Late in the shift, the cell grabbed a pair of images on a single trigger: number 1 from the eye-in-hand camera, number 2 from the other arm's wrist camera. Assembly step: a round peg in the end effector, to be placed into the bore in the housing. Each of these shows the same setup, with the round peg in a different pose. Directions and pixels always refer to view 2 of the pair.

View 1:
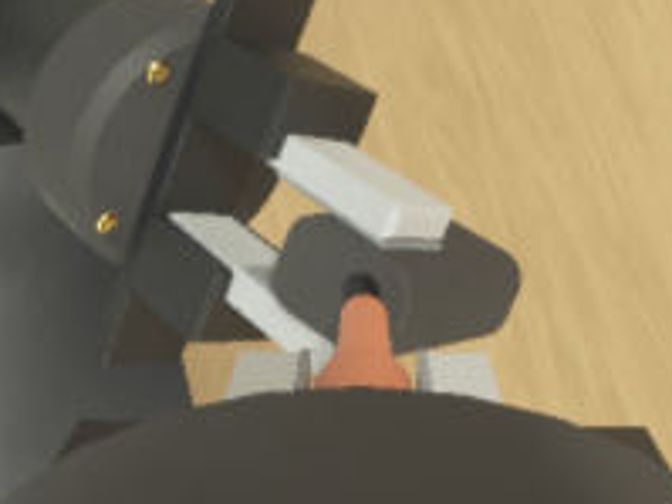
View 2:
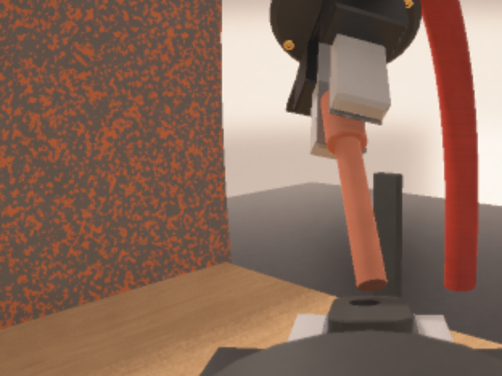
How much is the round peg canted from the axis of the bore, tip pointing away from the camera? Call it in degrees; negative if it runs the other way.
-33

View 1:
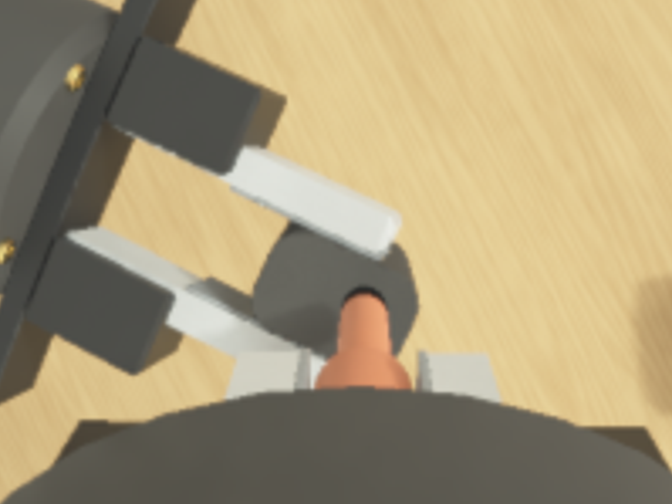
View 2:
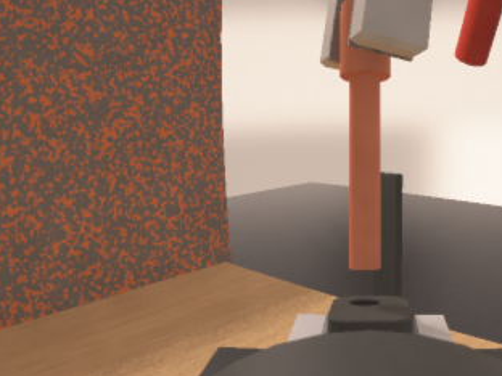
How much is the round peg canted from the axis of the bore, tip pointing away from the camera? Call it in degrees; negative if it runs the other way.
0

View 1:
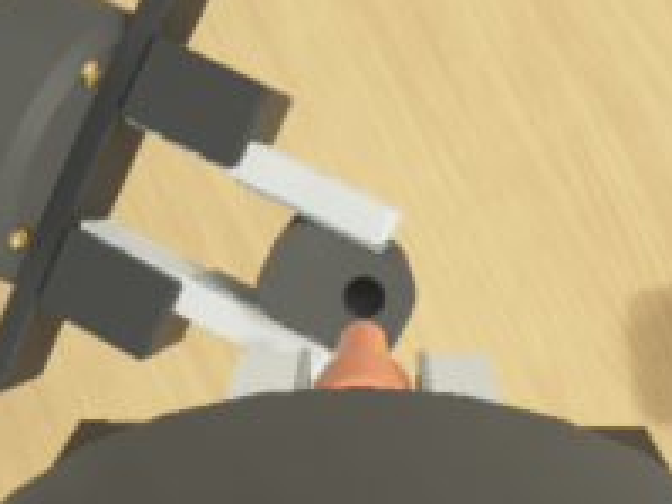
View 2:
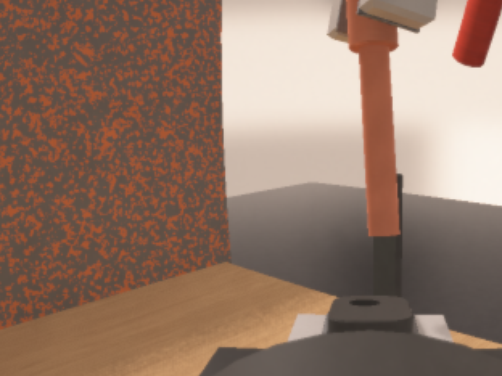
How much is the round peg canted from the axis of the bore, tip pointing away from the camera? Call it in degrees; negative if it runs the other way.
+1

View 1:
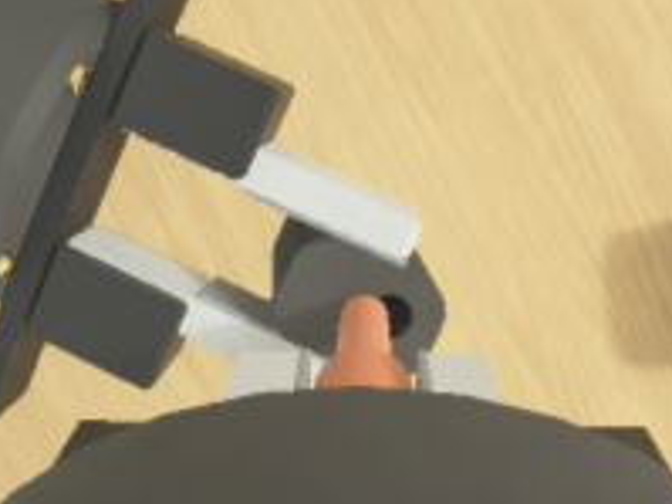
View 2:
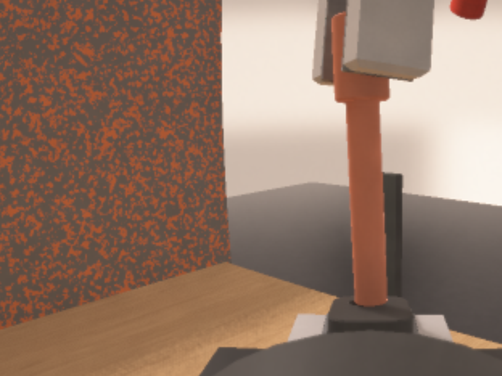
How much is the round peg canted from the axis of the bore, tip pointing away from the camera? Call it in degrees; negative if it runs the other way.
+6
